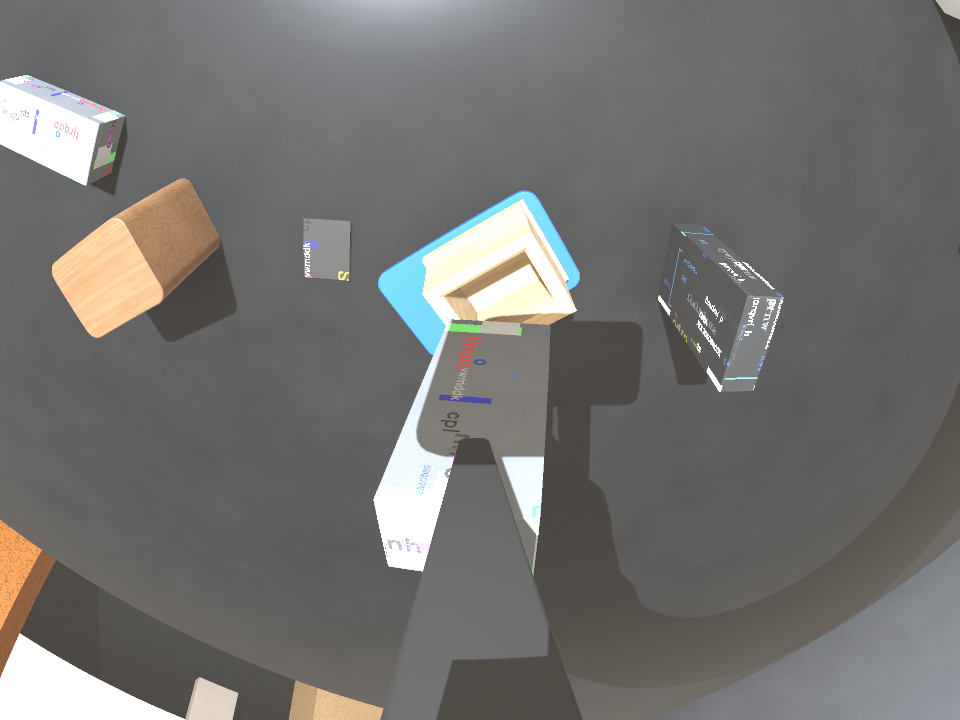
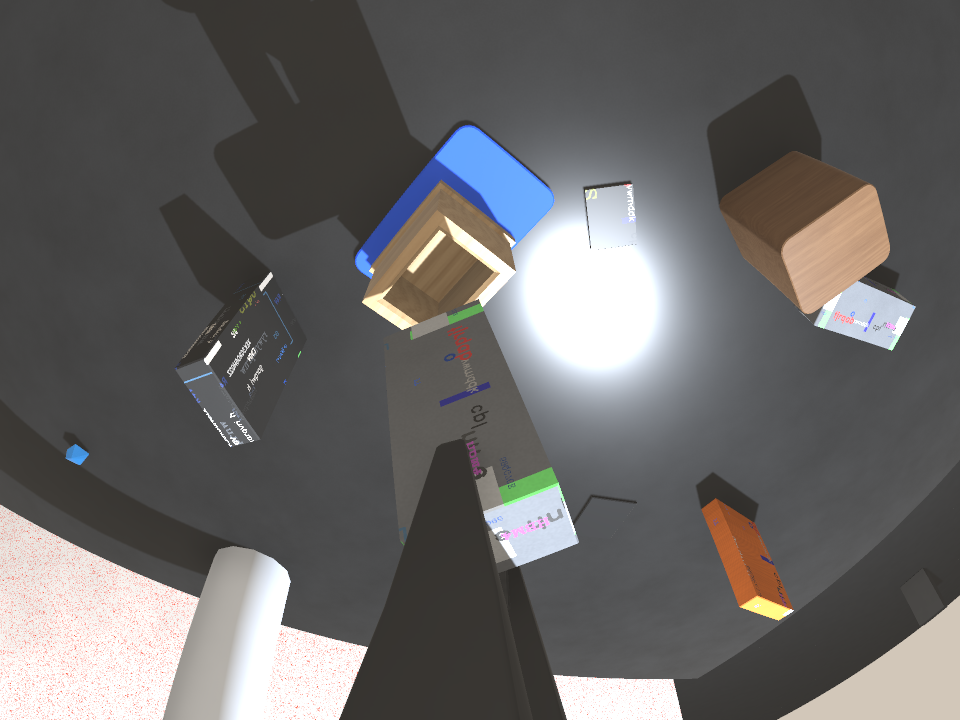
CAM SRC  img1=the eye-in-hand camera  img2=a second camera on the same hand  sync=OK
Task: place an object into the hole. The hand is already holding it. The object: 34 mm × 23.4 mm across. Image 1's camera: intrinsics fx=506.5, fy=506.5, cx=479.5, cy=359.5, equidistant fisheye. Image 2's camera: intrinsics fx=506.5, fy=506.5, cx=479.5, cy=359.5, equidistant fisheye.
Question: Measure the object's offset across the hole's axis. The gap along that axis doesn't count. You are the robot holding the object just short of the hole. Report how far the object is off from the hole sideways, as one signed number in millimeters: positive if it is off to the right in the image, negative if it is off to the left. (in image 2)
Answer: +4.3 mm
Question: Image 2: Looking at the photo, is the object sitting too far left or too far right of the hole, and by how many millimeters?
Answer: Too far right, 4.3 mm
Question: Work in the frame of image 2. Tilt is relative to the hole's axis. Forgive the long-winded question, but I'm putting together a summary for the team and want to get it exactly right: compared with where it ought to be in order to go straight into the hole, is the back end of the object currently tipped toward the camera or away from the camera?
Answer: Toward
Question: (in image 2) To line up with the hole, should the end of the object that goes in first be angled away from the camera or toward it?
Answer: toward
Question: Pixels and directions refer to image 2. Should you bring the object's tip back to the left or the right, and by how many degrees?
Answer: The right, 9°
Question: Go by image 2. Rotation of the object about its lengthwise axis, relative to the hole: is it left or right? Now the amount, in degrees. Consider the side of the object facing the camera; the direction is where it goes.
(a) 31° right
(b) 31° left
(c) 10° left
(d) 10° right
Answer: a
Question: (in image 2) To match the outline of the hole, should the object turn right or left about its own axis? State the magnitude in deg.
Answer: Left, 31°
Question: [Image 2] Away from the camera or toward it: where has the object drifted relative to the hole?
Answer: Away from it
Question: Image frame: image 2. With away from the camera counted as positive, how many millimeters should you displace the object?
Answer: -1.2 mm
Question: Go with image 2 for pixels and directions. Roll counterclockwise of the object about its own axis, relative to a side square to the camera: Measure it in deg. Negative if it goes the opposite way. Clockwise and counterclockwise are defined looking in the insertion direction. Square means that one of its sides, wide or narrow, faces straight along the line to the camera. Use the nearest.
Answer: 9
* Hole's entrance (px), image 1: [501, 302]
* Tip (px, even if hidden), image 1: [499, 351]
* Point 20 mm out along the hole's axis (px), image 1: [504, 325]
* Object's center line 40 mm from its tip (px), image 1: [483, 423]
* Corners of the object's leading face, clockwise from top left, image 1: [450, 319], [549, 325], [545, 382], [452, 375]
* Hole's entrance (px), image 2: [437, 286]
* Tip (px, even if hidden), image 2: [443, 345]
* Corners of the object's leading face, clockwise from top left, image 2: [385, 337], [477, 299], [498, 352], [411, 387]
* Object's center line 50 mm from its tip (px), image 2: [468, 442]
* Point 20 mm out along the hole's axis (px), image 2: [434, 309]
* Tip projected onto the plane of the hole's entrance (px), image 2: [447, 290]
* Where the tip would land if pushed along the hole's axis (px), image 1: [493, 295]
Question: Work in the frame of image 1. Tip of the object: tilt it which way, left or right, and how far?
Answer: 9° to the left
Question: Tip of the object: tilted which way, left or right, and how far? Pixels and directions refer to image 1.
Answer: 9° to the right
